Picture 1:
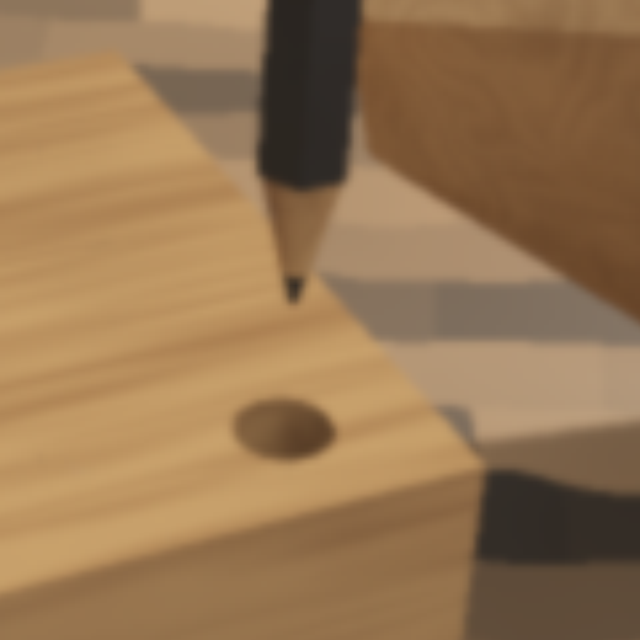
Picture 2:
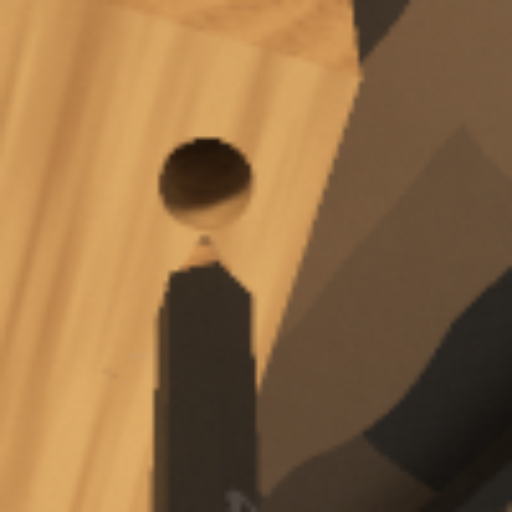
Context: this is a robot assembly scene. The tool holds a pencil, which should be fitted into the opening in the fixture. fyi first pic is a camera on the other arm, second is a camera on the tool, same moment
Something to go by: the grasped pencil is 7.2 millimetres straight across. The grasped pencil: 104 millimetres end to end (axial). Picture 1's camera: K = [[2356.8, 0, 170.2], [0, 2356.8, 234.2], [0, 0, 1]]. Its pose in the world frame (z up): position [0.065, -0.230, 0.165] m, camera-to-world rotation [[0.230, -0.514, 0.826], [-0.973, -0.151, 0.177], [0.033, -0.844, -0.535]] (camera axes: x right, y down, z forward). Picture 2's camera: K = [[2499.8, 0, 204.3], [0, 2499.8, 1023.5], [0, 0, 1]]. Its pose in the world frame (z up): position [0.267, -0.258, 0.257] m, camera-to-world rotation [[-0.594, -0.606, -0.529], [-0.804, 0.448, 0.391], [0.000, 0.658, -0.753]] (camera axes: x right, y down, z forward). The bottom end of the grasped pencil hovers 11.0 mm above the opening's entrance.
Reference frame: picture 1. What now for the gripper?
It's lined up and straight, so slide it straight in.
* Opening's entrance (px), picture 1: [283, 428]
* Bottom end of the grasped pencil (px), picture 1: [292, 302]
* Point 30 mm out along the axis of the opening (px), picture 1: [310, 66]
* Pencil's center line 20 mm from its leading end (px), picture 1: [311, 51]
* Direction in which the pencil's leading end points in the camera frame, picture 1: [-0.03, 0.84, 0.53]
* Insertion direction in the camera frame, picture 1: [-0.03, 0.84, 0.53]
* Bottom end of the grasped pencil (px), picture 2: [204, 241]
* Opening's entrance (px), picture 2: [206, 184]
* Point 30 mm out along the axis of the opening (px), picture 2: [206, 355]
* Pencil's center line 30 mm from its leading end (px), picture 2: [204, 428]
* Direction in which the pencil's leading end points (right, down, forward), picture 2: [0.00, -0.66, 0.75]
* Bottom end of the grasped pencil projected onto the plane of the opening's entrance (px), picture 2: [204, 183]
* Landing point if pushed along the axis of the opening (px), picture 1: [283, 427]
